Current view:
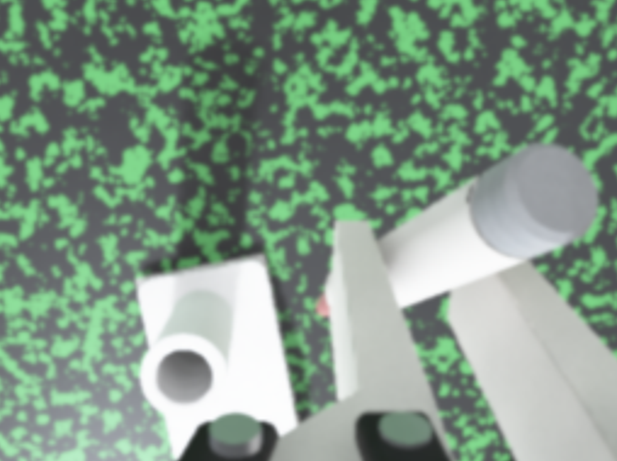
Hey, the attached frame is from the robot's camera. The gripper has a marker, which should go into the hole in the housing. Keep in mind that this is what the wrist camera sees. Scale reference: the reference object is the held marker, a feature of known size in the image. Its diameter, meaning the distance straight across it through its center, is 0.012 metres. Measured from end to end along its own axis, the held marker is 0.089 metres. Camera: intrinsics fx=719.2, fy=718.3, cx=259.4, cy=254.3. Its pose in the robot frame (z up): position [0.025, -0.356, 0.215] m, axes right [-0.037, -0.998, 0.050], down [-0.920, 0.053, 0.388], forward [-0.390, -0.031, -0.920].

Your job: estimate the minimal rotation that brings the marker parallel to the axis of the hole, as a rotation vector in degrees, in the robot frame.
[-14, -21, 4]
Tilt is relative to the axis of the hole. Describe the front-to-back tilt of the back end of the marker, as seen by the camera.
Leaning toward the camera
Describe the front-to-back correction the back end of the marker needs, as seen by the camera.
Leaning away from the camera
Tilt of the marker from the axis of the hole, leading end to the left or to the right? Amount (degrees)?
Left, 12°
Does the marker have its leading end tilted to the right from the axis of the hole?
No
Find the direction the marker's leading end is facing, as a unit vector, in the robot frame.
[-0.57, 0.21, -0.79]
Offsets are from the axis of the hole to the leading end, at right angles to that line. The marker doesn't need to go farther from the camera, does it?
Yes, it does.
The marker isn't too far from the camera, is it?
No, it isn't.
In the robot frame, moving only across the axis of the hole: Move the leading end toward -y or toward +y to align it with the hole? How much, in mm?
+y, 31.9 mm
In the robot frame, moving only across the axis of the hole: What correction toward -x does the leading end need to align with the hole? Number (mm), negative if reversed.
16.4
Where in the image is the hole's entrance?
[184, 376]
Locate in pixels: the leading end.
[315, 311]
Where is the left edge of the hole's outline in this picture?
[154, 375]
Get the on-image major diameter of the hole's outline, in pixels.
59 px
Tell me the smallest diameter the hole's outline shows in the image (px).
56 px
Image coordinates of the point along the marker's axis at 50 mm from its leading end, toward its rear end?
[408, 264]
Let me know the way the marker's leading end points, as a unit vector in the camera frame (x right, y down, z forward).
[-0.23, 0.23, 0.95]
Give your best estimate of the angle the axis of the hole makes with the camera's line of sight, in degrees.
19°
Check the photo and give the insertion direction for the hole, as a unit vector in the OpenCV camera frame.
[0.00, -0.15, 0.99]
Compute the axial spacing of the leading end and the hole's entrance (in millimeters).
8.0 mm
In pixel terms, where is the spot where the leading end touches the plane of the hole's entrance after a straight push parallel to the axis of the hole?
[312, 304]
